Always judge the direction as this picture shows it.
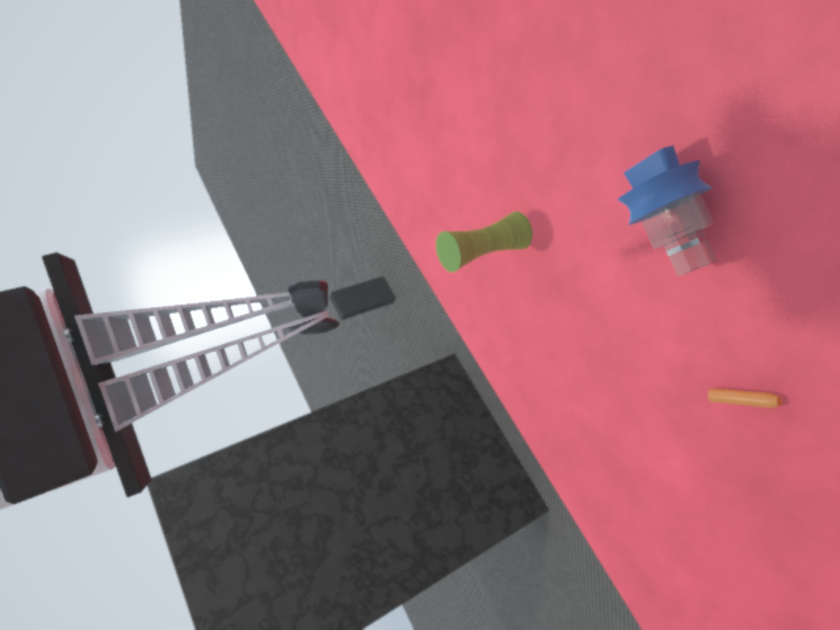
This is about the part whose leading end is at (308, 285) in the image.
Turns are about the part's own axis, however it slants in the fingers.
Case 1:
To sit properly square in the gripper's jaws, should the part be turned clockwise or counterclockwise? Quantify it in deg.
counterclockwise, 14 deg
